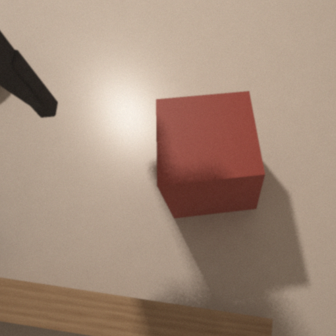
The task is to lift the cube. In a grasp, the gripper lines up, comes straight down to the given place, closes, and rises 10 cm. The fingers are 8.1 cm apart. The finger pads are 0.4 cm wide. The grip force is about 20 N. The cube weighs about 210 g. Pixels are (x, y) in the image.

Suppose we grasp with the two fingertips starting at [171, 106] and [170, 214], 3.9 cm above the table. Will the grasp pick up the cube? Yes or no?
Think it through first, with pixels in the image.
Way in: clear.
The fingers overlap it by 2.2 cm from their tips.
Width at the pads: 6.1 cm
Once gripped, the pads press on it head-on.
Weight: about 210 g
Center of mass: [209, 157], 2.5 cm horizontally from the middle of where it's gripped
The pads can hold that.
Answer: Yes
